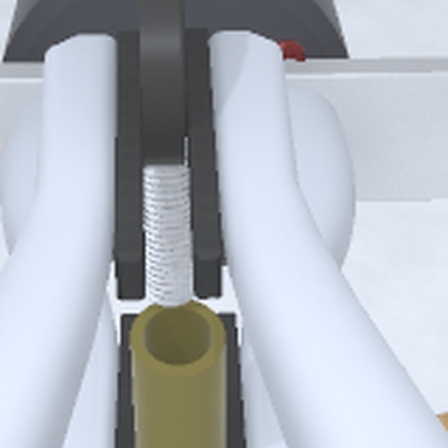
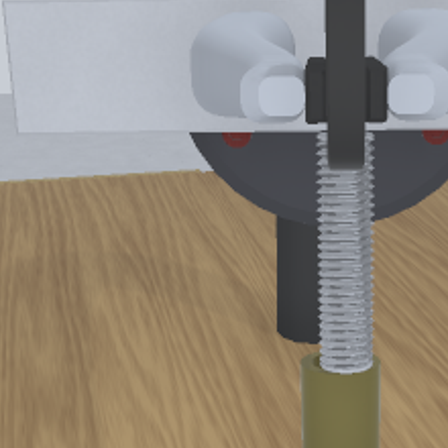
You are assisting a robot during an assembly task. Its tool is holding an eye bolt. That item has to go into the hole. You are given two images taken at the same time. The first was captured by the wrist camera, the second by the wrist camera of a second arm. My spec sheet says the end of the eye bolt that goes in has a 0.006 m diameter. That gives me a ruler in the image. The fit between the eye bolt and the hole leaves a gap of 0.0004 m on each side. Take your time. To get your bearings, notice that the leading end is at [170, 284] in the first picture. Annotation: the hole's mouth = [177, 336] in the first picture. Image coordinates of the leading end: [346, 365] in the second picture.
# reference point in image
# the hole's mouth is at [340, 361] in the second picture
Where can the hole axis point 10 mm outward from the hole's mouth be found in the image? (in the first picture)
[176, 266]

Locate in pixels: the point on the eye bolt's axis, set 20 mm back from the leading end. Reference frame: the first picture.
[166, 138]

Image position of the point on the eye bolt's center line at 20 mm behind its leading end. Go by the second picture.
[345, 181]

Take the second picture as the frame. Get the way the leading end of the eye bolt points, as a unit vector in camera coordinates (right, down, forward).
[0.02, 0.94, 0.35]

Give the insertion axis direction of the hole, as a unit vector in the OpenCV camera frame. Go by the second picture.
[0.02, 0.94, 0.35]

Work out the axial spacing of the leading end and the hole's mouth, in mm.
1.2

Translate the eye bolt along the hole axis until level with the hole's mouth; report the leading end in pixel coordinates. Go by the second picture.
[346, 375]

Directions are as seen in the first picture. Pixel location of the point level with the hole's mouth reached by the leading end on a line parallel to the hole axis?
[170, 292]

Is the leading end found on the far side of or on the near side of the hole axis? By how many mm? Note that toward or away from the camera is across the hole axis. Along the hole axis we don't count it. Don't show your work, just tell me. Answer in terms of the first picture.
5.3 mm to the far side

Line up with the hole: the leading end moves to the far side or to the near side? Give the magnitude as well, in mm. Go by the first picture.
5.3 mm to the near side

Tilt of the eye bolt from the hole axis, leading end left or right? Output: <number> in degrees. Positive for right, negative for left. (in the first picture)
0

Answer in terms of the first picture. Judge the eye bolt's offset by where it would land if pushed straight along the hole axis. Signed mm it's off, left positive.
0.6 mm

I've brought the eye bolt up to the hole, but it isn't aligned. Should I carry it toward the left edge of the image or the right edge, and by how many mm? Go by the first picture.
The right edge, 0.6 mm
